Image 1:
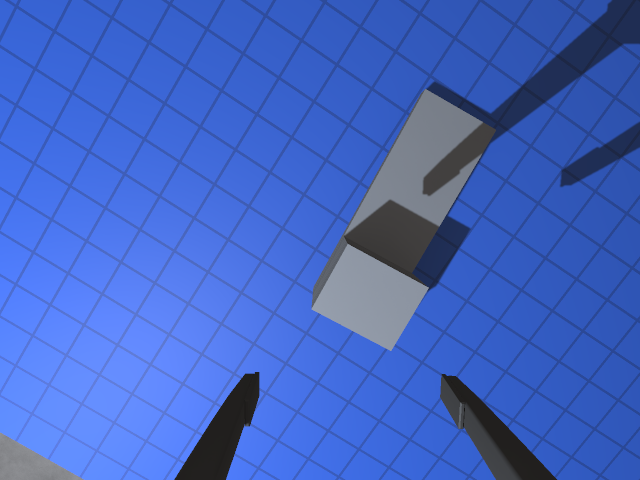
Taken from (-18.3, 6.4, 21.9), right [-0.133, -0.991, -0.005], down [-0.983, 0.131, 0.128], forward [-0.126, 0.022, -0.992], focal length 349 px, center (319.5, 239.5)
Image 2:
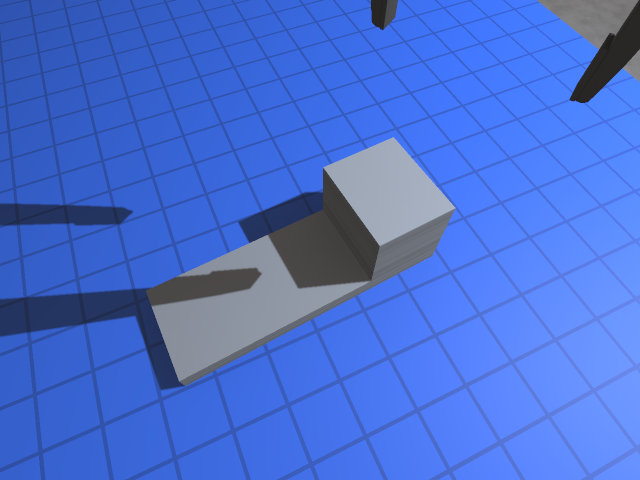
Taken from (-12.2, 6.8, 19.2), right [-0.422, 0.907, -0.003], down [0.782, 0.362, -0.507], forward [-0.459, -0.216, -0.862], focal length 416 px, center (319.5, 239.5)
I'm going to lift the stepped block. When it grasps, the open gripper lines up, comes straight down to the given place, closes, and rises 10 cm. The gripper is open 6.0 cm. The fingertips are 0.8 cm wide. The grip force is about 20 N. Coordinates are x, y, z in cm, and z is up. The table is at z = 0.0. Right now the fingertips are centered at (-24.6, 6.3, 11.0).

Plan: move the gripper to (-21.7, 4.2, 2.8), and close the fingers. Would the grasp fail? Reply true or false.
true

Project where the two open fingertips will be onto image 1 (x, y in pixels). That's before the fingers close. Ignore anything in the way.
(314, 251) and (423, 252)

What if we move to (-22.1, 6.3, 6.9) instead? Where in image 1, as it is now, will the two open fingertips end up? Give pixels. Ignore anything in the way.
(267, 280) and (404, 282)

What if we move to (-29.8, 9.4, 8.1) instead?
(218, 468) and (356, 470)
